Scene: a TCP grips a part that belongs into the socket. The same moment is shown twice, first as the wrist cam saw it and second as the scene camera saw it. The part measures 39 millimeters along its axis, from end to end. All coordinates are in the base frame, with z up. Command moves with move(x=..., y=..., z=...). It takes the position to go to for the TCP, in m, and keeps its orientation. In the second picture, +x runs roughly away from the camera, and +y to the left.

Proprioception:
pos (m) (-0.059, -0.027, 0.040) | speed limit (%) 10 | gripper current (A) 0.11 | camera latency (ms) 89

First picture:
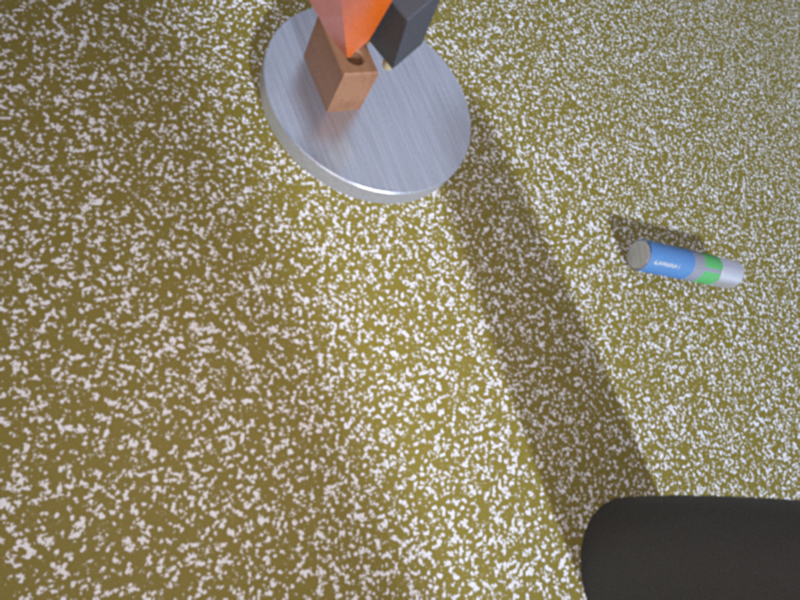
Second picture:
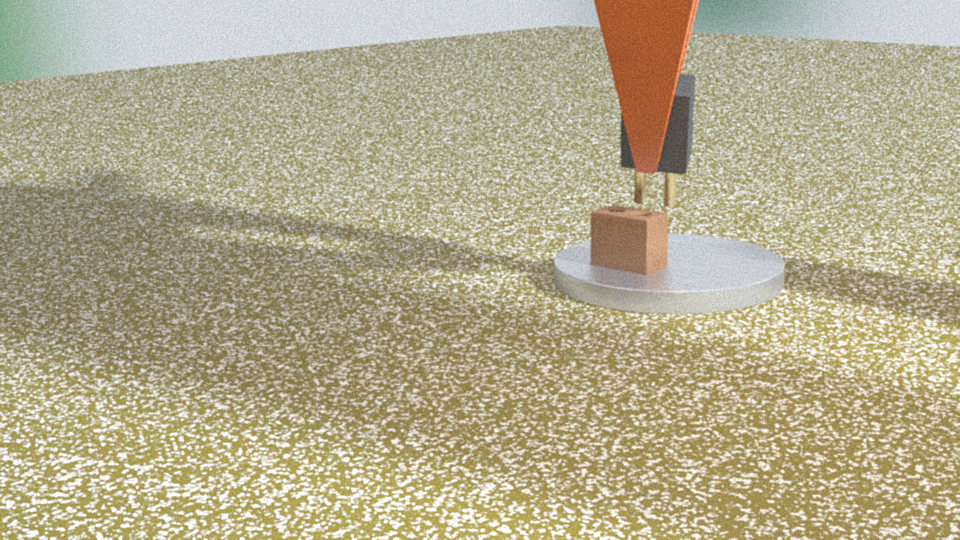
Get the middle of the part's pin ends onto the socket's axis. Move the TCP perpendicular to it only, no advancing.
move(x=-0.060, y=-0.020, z=0.040)
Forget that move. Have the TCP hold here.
move(x=-0.059, y=-0.027, z=0.040)
